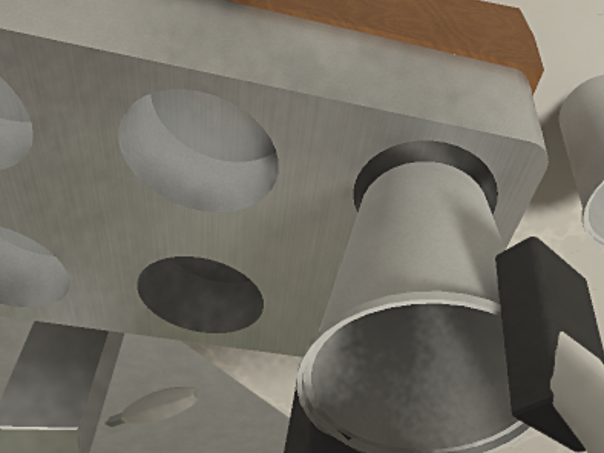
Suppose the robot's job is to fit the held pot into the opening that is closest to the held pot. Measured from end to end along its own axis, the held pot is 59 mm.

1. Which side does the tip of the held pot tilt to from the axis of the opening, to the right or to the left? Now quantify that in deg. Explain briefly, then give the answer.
Tip at [424, 216]
50 mm back along its center line: [427, 358]
If it were straight, that would be at [423, 374]
The difference has a component of 4.0 px to the right
At about 4.62 px/mm, that's 4.0 / 4.62 = 0.9 mm
Its back end leans asin(0.9 / 50) = 1° that way, so its tip points to the left
So: left, 1°
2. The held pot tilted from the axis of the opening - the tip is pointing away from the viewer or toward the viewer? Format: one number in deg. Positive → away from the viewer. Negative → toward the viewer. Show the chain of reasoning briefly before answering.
Tip at [424, 216]
50 mm back along its center line: [427, 358]
If it were straight, that would be at [423, 374]
The difference has a component of 14.8 px toward the viewer
At about 2.53 px/mm, that's 14.8 / 2.53 = 5.8 mm
Its back end leans asin(5.8 / 50) = 7° that way, so its tip points away from the viewer
So: 7
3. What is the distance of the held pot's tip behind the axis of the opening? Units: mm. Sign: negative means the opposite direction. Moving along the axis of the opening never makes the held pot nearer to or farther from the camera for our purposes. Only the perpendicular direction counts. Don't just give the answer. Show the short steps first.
Tip at [424, 216], opening at [425, 198]
Gap along the axis ≈ 4.4 mm
Pushed straight in, it lands at [424, 205]
Its miss has a component of 6.9 px away from the viewer
Scale that way ≈ 2.56 px/mm
Offset = 6.9 / 2.56 = 2.7 mm
So: 2.7
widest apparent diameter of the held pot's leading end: 128 px
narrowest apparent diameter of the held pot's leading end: 102 px
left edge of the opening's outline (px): [353, 198]
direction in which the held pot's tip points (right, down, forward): [-0.02, -0.58, 0.82]
